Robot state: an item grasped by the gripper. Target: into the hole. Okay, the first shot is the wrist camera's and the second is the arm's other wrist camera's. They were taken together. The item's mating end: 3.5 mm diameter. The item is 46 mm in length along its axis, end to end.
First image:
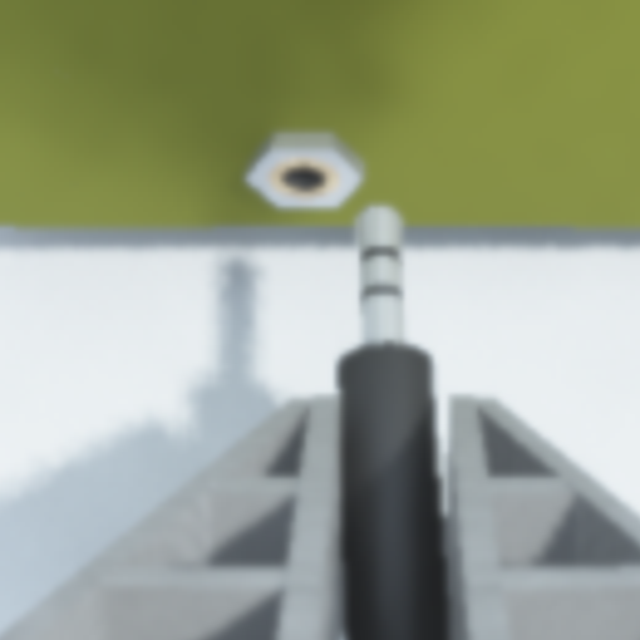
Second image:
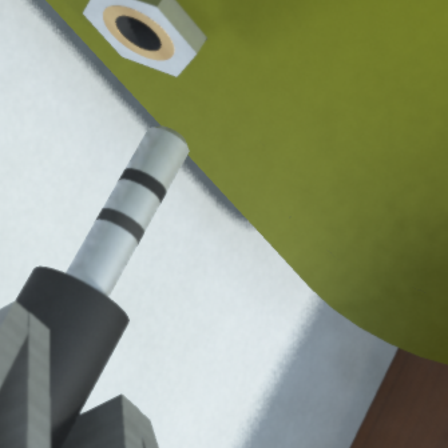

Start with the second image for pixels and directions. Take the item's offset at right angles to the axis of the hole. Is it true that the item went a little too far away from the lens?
Yes

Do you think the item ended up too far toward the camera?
No

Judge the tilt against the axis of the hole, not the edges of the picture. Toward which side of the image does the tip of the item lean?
Left

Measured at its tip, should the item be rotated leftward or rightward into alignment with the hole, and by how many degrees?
Rightward, 3°
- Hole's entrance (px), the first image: (304, 178)
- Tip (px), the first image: (378, 214)
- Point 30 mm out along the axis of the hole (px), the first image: (292, 510)
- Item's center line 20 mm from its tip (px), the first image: (388, 435)
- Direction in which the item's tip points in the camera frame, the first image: [-0.04, -0.86, 0.51]
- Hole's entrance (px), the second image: (138, 33)
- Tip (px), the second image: (171, 135)
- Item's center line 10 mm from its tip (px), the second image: (107, 248)
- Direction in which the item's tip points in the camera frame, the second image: [0.47, -0.80, 0.36]
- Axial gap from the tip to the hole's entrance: 5 mm
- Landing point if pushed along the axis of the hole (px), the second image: (201, 88)
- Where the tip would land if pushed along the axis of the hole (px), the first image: (378, 167)

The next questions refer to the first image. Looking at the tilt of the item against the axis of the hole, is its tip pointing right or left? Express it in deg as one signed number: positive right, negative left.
-2

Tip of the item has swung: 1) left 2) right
1
